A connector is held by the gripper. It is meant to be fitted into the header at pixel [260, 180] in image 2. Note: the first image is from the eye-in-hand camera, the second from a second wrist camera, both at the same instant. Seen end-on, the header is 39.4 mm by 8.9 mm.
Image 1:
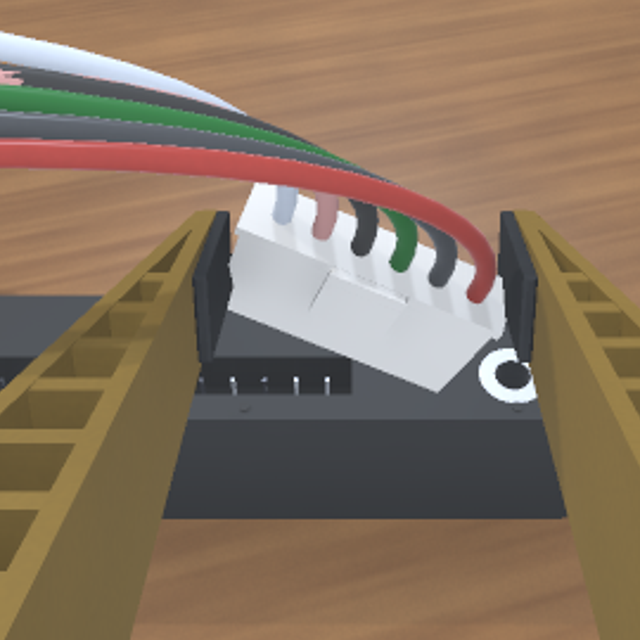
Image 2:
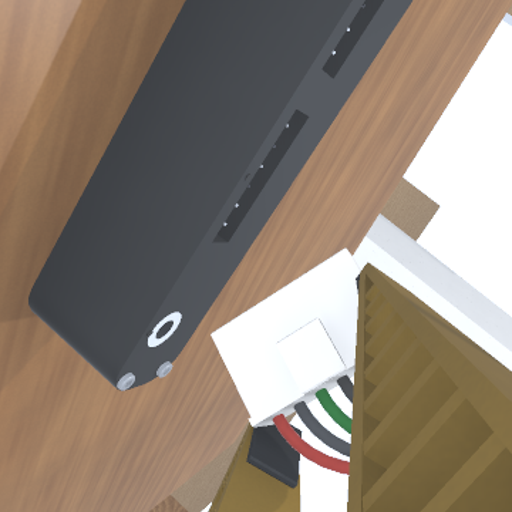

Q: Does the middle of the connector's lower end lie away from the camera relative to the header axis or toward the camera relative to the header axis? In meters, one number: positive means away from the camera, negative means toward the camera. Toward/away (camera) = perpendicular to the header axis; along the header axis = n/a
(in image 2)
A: -0.0048
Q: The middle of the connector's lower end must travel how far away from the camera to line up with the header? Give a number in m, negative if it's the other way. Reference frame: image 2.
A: 0.0048
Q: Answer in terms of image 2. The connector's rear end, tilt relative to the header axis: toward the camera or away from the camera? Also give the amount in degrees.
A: Toward, 11°
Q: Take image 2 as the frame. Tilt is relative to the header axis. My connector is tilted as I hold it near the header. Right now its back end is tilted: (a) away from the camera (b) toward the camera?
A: b
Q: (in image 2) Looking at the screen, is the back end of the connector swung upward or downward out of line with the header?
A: downward
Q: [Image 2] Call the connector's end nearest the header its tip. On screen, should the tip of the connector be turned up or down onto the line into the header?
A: down
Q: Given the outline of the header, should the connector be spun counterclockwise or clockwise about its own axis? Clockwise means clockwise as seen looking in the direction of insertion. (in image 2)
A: Counterclockwise
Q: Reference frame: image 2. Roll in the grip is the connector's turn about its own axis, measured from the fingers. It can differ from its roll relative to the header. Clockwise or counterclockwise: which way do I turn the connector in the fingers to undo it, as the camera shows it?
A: counterclockwise
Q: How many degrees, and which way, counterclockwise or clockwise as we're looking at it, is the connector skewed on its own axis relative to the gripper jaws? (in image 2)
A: 16 degrees clockwise
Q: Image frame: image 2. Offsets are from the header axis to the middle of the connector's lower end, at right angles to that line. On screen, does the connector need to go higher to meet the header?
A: Yes
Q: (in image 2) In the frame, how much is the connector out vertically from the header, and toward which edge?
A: 18.7 mm, toward the bottom edge
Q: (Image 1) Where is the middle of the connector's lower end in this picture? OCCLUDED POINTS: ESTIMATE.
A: (334, 327)
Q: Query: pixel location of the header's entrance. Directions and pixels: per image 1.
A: (247, 375)
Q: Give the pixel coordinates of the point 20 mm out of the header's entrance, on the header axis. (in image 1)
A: (238, 305)
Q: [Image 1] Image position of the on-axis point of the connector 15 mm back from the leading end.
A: (359, 287)
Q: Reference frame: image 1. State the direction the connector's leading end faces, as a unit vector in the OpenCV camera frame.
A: [-0.28, 0.48, 0.83]
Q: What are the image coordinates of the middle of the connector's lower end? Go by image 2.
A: (282, 295)
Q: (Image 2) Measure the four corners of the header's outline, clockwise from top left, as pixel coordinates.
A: (296, 108), (309, 116), (228, 242), (211, 242)
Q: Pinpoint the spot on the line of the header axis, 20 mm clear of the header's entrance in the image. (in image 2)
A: (318, 227)
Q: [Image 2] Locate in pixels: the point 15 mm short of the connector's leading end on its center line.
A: (310, 346)
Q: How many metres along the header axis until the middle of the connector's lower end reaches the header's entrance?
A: 0.0251 m
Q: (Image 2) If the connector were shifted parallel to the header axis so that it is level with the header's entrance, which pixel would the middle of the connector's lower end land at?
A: (208, 233)
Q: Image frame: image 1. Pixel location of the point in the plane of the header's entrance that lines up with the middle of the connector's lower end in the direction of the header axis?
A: (337, 415)
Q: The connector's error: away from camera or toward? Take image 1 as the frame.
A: Toward the camera.
